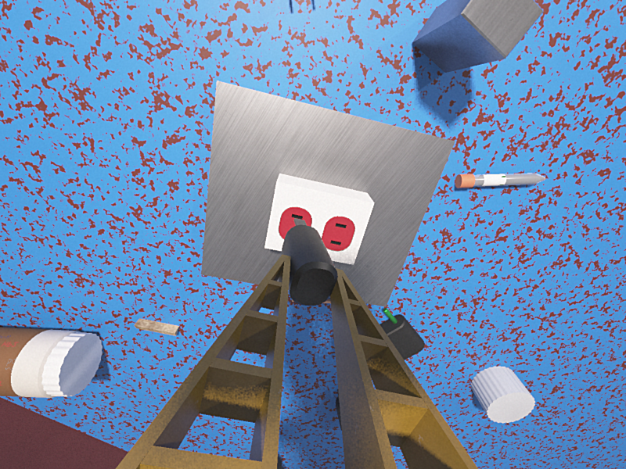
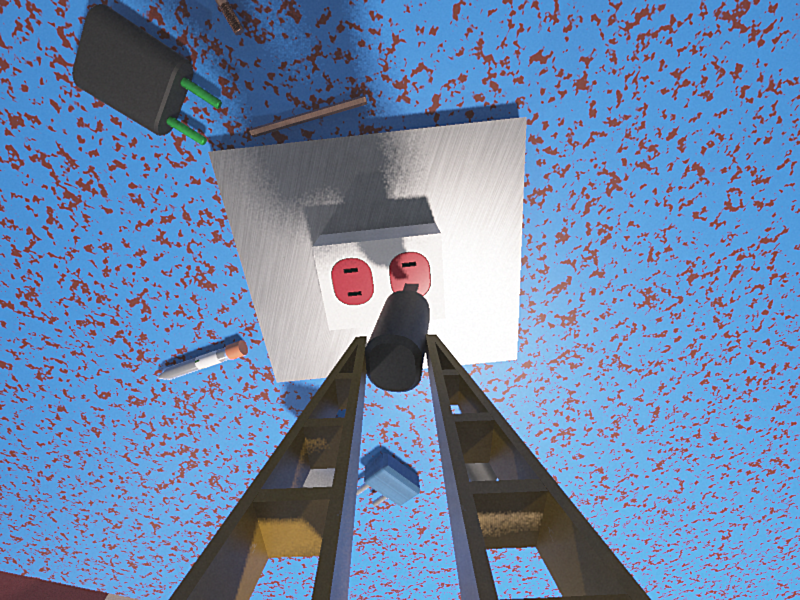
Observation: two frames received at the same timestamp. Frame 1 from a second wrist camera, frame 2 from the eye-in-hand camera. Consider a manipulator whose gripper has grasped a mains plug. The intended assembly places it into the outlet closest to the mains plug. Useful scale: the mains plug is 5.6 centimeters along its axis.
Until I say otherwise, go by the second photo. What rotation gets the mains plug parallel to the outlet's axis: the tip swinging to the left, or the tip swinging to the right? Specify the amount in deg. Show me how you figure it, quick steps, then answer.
Tip at (412, 297)
50 mm back along its center line: (395, 357)
If it were straight, that would be at (420, 357)
The difference has a component of 24.9 px to the left
At about 2.92 px/mm, that's 24.9 / 2.92 = 8.5 mm
Its tail end leans asin(8.5 / 50) = 10° that way, so its tip points to the right
Answer: Left, 10°
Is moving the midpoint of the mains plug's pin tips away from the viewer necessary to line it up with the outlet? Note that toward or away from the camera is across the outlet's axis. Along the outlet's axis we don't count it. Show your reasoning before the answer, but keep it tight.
The second photo: tip at (412, 297), outlet at (410, 276)
The first photo: tip at (296, 229), outlet at (295, 225)
Let g be the gap along the axis, d the offset away from the second photo's camera, and s the offset to the right in the second photo
s ≈ -0.4 mm
In the second photo it looks 9.7 mm out along the axis: 0.36 g + 0.93 d = 9.7
In the first photo it looks 2.3 mm out along the axis: 0.39 g - 0.92 d - 0.08 s = 2.3
Solving: g = 15.9 mm, d = 4.3 mm
Answer: No
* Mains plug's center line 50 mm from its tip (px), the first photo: (311, 278)
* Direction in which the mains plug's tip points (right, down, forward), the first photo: [-0.19, -0.45, 0.87]
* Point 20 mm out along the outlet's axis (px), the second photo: (412, 292)
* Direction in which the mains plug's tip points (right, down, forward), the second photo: [0.15, -0.42, 0.90]
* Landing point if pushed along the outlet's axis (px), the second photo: (410, 284)
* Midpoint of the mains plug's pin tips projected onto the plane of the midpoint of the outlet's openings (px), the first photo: (296, 219)
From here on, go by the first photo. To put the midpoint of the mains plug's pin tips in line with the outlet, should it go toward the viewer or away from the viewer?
Away
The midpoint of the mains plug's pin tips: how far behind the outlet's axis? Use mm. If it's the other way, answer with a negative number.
-4.2
